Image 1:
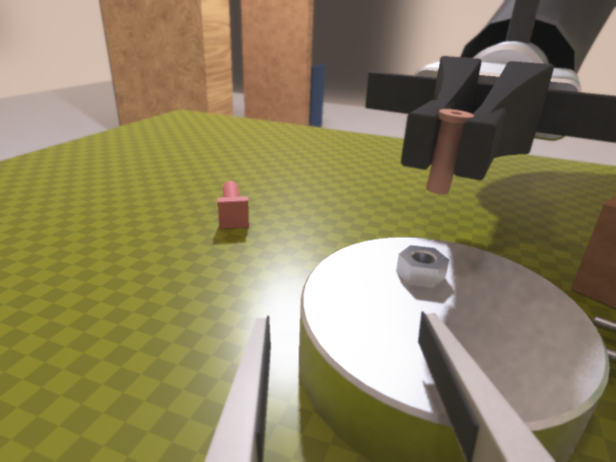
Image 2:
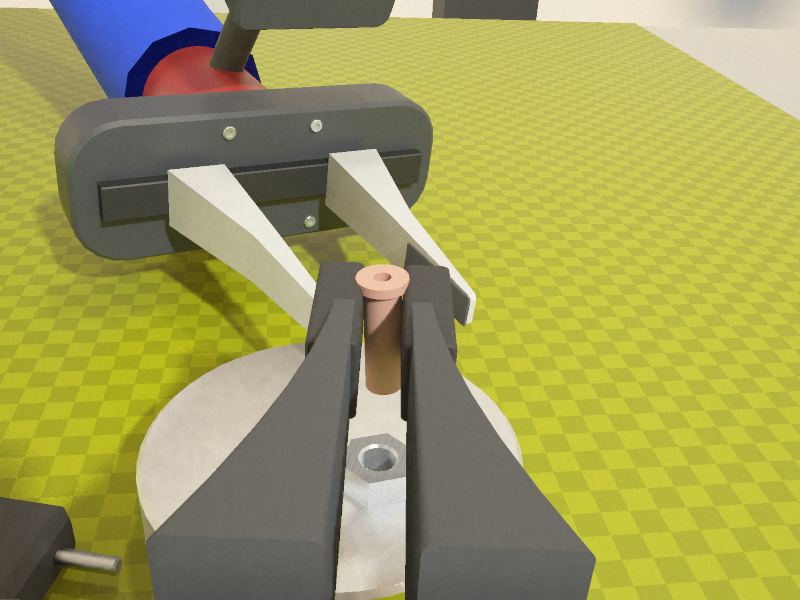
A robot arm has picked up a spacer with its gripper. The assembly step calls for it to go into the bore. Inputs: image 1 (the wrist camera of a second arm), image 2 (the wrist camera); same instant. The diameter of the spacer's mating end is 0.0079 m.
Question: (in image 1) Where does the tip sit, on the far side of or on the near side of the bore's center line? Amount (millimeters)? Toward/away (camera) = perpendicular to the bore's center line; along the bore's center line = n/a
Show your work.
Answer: Image 1: tip at [437, 189], bore at [423, 256]
Image 2: tip at [383, 383], bore at [378, 457]
Let g be the gap along the axis, d the offset away from image 1's camera, and s the offset to the right in image 1
s ≈ 0.3 mm
In image 1 it looks 23.6 mm out along the axis: 0.88 g + 0.48 d = 23.6
In image 2 it looks 15.5 mm out along the axis: 0.75 g - 0.65 d - 0.11 s = 15.5
Solving: g = 24.5 mm, d = 4.3 mm
=> 4.3 mm to the far side
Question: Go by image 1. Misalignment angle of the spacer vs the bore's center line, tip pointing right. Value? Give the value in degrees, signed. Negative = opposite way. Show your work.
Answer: Tip at [437, 189]
20 mm back along its center line: [451, 132]
If it were straight, that would be at [448, 132]
The difference has a component of 3.2 px right
At about 3.22 px/mm, that's 3.2 / 3.22 = 1.0 mm
Its top leans asin(1.0 / 20) = 3° that way, so its tip points left
=> -3
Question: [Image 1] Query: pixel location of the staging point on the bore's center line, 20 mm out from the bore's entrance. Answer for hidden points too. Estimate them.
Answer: [433, 206]
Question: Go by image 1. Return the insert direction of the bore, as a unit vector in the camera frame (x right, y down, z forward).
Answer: [-0.04, 0.89, 0.46]
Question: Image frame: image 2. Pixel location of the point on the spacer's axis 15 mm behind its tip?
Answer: [383, 324]
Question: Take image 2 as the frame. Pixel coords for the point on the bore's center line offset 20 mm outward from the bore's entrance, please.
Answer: [381, 388]
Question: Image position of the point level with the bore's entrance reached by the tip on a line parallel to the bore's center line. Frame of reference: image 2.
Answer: [379, 470]
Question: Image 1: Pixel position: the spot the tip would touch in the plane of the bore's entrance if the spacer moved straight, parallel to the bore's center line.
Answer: [425, 251]
